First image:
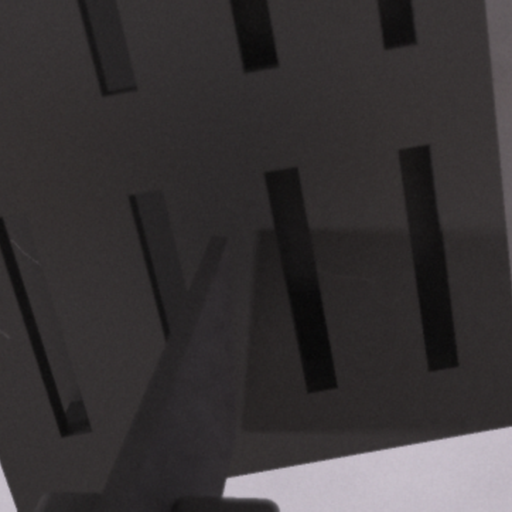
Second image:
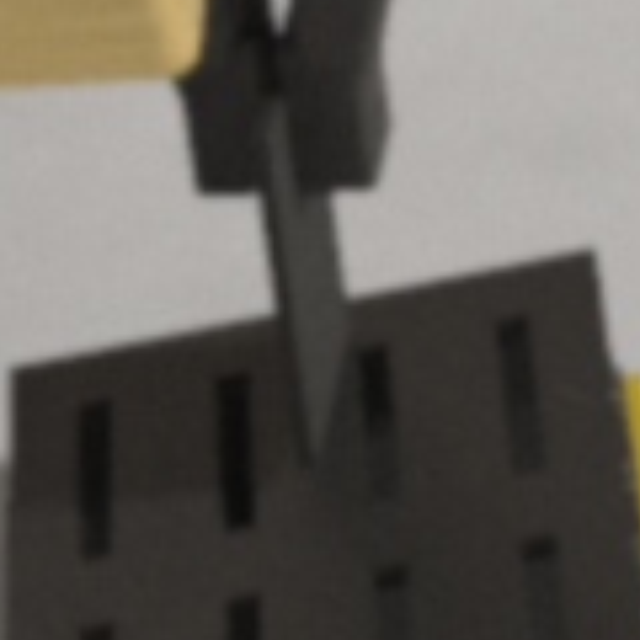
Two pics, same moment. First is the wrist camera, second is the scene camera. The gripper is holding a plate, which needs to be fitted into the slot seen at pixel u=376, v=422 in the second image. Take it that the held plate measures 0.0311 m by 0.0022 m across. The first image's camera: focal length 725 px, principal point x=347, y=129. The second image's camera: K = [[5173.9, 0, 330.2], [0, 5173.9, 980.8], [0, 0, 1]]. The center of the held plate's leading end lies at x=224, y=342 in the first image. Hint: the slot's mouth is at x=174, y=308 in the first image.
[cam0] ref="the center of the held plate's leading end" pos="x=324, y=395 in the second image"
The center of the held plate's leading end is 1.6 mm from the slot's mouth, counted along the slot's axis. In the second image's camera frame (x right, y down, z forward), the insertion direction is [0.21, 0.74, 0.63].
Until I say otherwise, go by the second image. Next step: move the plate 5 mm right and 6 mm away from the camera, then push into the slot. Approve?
Not yet. That move goes the wrong way. Tilt the plate's tail end 6° left, pivoting on its leading end. Roll it 10° counterclockwise, as seen from its tail end. Shift the plate 5 mm right and 6 mm towards the camera. Then slide it straight in.
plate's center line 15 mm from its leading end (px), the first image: x=200, y=420
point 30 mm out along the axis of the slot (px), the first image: x=124, y=477
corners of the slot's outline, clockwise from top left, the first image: x=127, y=195, x=162, y=189, x=216, y=410, x=184, y=415
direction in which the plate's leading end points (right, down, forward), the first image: [0.02, -0.31, 0.95]
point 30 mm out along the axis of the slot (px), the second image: x=322, y=209
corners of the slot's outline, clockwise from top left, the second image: x=352, y=348, x=388, y=341, x=401, y=498, x=364, y=506
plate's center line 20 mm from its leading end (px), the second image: x=304, y=252
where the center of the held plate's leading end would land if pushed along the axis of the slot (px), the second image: x=327, y=406
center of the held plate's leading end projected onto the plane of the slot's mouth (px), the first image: x=225, y=335

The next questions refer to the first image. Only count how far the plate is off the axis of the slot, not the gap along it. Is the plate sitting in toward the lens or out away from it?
out

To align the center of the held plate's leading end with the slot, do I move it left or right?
left

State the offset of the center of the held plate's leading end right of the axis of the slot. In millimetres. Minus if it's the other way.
+7
